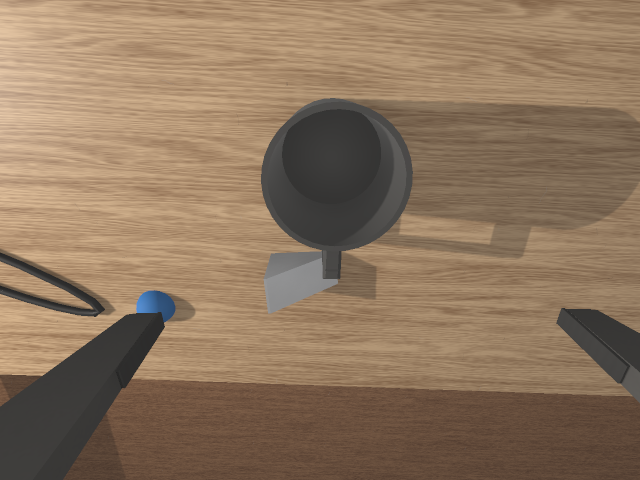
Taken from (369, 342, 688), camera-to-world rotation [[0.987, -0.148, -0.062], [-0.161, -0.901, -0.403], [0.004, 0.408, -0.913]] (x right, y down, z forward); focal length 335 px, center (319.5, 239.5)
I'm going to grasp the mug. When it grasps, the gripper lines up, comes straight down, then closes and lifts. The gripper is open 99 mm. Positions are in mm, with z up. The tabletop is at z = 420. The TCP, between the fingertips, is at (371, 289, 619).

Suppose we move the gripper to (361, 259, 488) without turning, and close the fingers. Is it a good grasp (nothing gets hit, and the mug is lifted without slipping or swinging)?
Yes
